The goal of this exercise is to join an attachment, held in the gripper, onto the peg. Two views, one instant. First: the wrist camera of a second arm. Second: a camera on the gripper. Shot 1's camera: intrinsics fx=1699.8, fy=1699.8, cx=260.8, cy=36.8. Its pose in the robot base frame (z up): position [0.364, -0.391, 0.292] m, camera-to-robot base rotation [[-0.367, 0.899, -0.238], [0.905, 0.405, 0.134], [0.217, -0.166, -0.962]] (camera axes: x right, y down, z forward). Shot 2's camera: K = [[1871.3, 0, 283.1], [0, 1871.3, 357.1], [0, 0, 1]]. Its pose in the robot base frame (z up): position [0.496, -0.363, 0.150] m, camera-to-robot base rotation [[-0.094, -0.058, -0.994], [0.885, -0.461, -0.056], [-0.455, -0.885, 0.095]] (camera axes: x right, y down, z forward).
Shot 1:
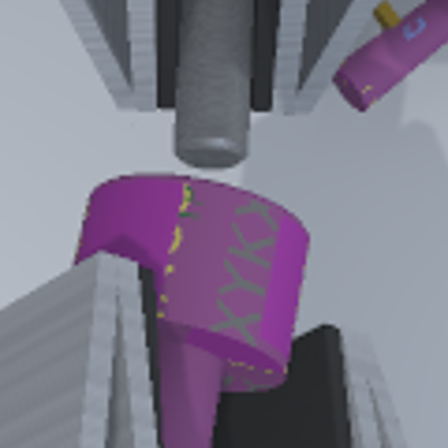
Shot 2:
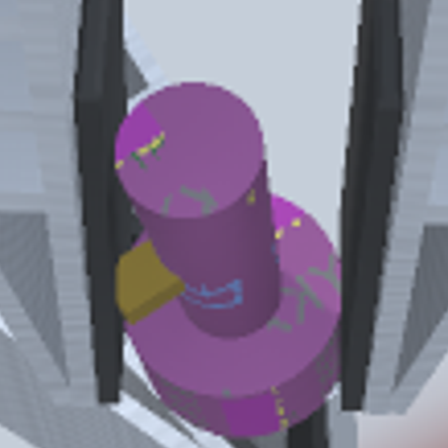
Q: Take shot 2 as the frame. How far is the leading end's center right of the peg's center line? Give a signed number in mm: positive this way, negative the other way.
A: -1.1

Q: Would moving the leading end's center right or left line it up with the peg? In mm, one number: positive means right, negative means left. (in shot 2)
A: 1.1

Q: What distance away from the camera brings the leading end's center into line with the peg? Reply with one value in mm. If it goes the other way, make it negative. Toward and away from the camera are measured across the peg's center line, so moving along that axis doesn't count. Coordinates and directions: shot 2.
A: -0.4

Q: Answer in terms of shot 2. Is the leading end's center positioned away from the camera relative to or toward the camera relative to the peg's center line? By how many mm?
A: away, 0.4 mm

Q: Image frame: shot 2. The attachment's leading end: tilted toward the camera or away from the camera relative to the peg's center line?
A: away

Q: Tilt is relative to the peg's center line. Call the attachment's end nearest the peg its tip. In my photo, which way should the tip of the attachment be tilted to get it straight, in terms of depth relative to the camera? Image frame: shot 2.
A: Toward the camera

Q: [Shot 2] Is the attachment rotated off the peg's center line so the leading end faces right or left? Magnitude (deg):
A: right, 7 deg

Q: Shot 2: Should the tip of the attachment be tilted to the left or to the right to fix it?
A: The tip should be tilted to the left.
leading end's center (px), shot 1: (200, 218)
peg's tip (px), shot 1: (210, 158)
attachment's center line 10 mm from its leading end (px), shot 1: (172, 347)
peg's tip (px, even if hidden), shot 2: (257, 371)
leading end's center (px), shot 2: (245, 338)
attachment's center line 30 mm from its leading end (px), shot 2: (198, 181)
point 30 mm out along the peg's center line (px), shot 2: (268, 188)
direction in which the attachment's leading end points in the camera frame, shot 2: [0.08, 0.33, 0.94]
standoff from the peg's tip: 5.2 mm
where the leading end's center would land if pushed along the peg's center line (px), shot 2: (244, 366)
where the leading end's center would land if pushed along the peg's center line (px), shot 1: (203, 153)
